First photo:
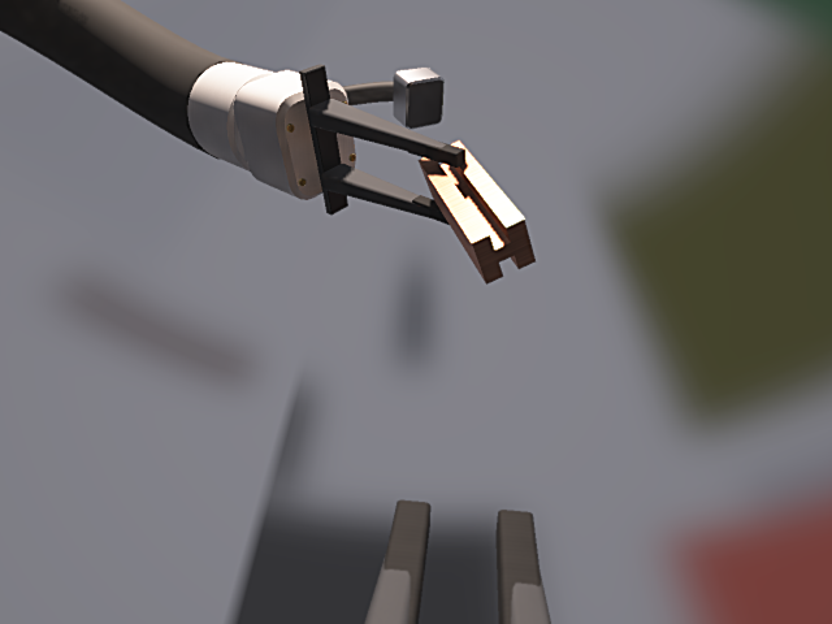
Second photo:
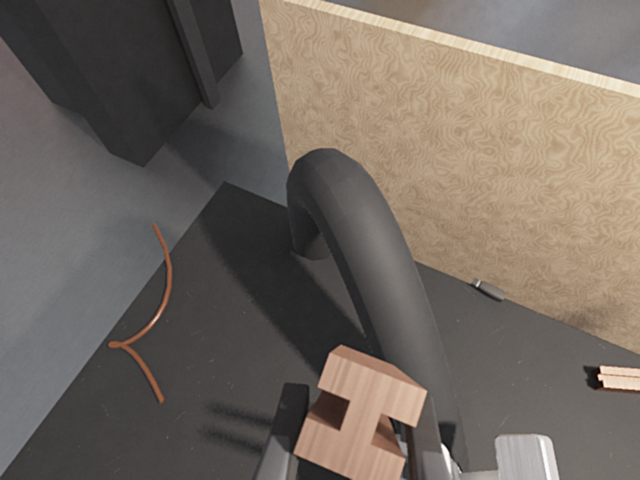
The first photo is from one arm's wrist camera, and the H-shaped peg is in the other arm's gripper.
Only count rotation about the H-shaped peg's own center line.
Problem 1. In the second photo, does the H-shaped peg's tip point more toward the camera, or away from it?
away
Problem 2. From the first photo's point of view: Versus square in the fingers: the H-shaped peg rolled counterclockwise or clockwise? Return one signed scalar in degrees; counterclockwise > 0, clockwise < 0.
16
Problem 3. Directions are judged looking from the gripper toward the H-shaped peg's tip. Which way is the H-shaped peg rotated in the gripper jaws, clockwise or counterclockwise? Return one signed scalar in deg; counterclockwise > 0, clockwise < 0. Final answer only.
-16
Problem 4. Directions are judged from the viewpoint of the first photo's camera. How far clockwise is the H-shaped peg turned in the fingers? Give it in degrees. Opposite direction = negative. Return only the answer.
-16
